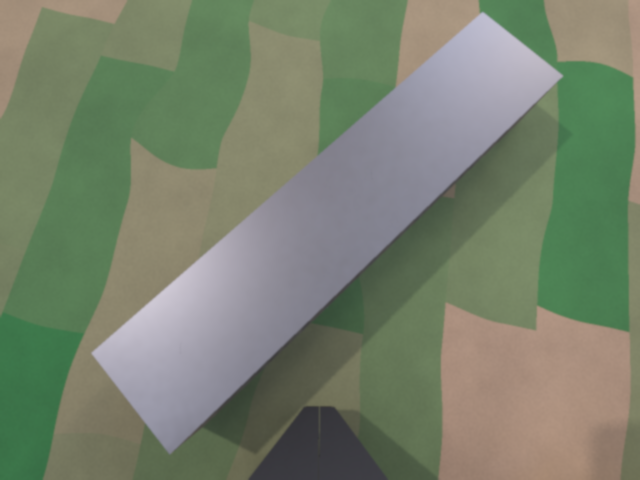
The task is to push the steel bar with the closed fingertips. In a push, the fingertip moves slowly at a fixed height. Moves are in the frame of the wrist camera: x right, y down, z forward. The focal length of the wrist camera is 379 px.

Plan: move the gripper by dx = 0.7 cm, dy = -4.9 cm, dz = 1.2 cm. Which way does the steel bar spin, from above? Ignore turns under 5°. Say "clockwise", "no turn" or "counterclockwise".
clockwise
